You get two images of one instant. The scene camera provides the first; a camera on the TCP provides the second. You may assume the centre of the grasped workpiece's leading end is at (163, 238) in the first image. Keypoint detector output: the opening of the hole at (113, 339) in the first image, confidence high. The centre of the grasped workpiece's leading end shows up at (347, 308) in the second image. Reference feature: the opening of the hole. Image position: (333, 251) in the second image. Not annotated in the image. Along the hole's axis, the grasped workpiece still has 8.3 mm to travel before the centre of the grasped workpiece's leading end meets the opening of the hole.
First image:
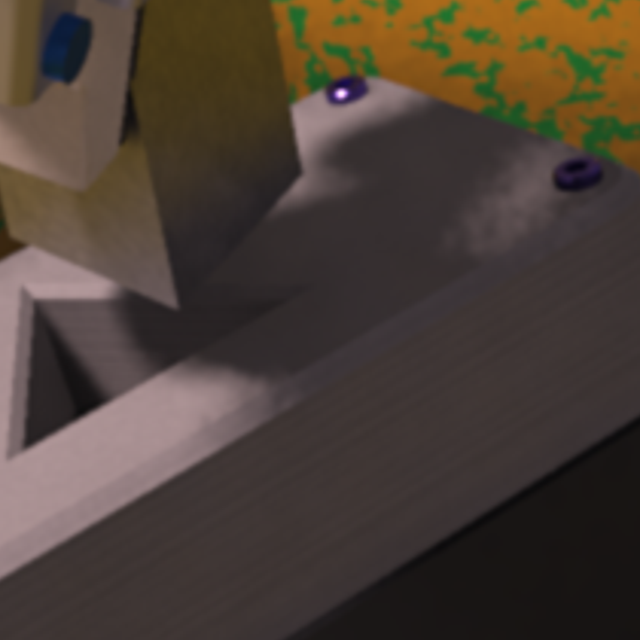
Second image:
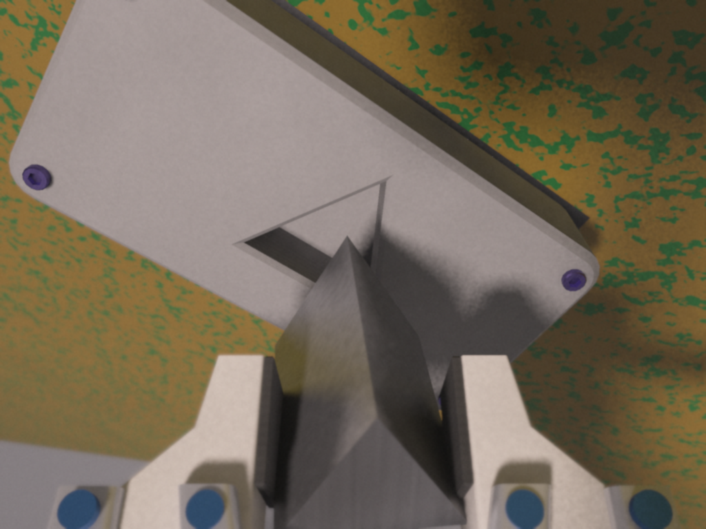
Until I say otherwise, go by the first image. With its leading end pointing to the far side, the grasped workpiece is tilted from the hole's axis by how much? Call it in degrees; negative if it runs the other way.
-3
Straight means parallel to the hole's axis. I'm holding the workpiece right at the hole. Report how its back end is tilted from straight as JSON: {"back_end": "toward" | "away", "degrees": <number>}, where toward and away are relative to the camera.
{"back_end": "away", "degrees": 3}
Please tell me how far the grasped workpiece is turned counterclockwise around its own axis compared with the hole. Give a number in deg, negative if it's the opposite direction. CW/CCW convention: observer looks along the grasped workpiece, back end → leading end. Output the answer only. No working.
35
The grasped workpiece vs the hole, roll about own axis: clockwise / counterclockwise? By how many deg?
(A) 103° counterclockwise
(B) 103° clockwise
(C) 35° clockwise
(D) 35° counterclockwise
D
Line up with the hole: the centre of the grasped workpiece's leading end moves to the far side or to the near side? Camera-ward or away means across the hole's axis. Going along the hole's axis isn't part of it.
far side
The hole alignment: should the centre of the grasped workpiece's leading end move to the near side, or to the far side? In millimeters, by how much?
1.5 mm to the far side
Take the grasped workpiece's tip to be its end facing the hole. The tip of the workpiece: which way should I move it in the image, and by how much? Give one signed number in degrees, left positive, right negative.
-6°
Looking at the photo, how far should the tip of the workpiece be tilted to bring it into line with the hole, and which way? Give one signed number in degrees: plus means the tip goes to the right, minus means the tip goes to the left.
6°
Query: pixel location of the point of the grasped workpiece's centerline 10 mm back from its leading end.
(140, 128)
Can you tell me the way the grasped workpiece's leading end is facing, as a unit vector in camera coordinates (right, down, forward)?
[0.19, 0.89, 0.42]
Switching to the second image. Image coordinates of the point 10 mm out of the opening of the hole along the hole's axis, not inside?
(331, 282)
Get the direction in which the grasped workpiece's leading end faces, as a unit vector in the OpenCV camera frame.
[-0.10, -0.58, 0.81]
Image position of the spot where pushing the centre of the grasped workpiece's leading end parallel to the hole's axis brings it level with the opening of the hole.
(347, 281)
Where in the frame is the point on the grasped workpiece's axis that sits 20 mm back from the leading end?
(359, 393)
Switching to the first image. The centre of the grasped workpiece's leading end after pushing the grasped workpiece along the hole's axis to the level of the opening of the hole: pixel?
(191, 321)
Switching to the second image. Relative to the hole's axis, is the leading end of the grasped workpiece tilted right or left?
left
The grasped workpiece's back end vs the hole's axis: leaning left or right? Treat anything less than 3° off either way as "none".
right
